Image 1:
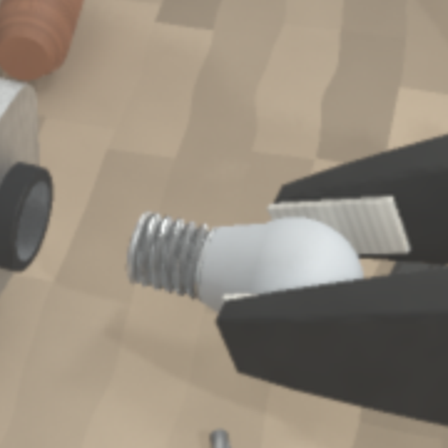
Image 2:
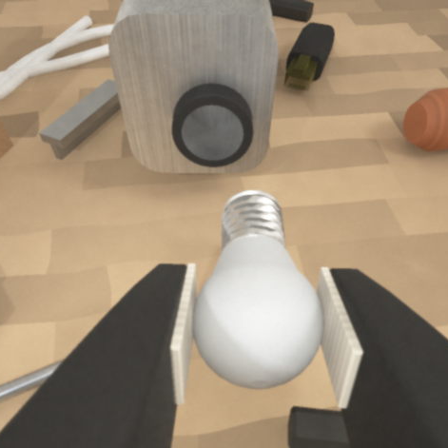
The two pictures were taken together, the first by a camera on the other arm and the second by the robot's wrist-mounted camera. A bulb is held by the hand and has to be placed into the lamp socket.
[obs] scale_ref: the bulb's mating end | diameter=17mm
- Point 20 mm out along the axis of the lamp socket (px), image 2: [211, 181]
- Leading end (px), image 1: [138, 246]
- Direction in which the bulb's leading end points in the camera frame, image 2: [0.00, -0.81, 0.58]
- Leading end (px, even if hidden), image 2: [251, 211]
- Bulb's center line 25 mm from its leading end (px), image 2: [255, 284]
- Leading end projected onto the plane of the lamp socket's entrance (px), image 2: [248, 165]
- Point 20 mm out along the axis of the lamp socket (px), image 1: [120, 243]
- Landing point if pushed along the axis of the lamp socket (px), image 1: [54, 224]
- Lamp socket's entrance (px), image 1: [33, 220]
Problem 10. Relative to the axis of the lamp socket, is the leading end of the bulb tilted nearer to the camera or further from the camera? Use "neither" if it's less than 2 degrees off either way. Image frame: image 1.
neither
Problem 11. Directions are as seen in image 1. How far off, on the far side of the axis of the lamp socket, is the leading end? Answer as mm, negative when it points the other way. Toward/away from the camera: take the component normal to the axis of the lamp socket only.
+15.2
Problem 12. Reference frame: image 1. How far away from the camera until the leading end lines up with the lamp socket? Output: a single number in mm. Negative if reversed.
-15.2
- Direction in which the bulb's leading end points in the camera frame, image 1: [-0.92, -0.21, 0.32]
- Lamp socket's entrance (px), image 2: [212, 134]
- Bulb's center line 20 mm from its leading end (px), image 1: [225, 268]
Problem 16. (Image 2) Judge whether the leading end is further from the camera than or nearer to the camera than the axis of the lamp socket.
Further
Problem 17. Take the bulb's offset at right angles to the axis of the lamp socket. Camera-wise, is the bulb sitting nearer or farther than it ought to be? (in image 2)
farther
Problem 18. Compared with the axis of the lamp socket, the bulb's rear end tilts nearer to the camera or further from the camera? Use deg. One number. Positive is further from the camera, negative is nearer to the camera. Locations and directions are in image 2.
-1
